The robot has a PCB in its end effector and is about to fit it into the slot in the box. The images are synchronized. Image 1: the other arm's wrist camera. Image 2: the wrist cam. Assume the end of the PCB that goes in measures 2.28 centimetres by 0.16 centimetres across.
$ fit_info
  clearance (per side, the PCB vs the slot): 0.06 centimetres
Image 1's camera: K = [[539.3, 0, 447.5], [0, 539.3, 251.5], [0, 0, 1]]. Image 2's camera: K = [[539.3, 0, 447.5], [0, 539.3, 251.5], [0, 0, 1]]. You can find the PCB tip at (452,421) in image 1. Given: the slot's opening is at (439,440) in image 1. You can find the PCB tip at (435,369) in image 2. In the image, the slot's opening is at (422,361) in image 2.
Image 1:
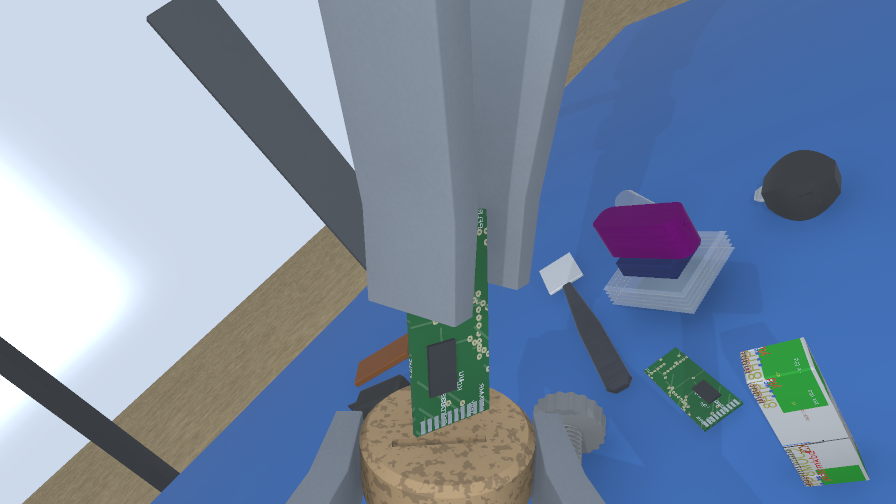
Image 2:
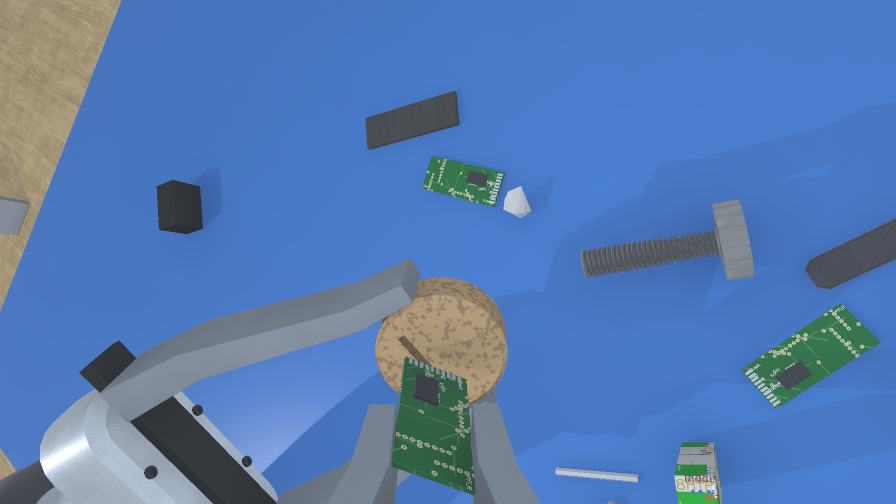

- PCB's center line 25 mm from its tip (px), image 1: (449,332)
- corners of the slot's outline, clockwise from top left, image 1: (392,439), (485,434), (486,442), (392,446)
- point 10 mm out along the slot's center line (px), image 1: (439,408)
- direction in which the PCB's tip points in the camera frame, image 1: [0.03, 0.97, 0.25]
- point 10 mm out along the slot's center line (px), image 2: (419,377)
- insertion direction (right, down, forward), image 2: [0.05, -0.38, 0.93]
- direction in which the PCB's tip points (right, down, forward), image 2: [-0.02, -0.29, 0.96]
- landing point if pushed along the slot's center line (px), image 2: (435,364)
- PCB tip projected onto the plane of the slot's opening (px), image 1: (452,432)
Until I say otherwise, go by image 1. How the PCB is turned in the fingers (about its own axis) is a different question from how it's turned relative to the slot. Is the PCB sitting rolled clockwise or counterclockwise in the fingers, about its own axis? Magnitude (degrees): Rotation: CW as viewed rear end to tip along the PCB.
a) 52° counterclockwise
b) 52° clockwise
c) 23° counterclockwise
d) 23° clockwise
d
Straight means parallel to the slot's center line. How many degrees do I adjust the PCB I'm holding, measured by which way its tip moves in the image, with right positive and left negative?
-2°
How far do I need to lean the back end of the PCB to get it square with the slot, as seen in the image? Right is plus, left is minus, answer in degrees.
2°
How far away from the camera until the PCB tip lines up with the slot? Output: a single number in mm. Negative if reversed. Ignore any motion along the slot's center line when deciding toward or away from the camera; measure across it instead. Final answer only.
-3
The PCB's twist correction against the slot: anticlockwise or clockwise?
The twist correction is clockwise.
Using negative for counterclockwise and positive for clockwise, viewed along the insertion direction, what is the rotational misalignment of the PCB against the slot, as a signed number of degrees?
-29°
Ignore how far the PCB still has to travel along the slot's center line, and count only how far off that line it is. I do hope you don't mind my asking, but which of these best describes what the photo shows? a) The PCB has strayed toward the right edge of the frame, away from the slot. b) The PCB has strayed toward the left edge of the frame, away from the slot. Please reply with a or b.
a
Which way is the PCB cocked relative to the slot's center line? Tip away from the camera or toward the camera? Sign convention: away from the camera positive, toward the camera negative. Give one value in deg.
-6
